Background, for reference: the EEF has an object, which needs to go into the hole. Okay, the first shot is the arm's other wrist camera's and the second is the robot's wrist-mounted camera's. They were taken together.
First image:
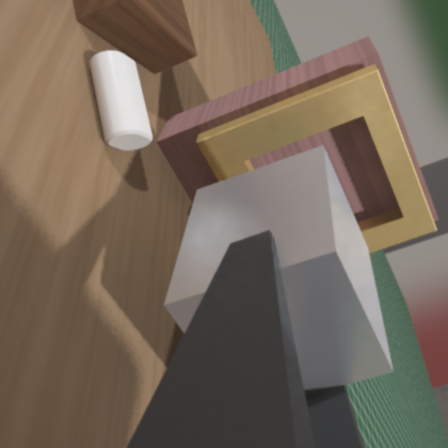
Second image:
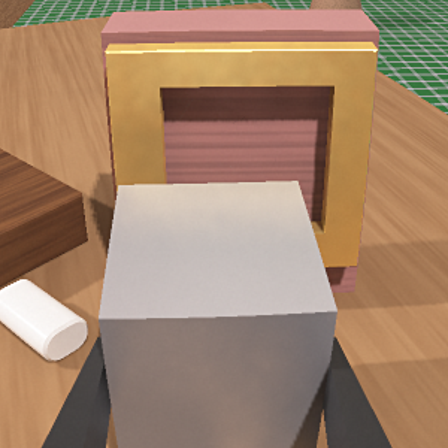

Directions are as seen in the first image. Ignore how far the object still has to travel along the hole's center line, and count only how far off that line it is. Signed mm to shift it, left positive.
-14.7 mm

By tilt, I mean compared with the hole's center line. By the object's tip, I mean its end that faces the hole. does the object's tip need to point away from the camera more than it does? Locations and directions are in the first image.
yes

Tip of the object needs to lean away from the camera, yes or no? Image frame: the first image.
Yes

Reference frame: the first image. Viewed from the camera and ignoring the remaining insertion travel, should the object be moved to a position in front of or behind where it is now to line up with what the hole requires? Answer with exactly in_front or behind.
behind

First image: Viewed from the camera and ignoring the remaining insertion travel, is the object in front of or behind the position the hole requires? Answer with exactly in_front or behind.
in_front
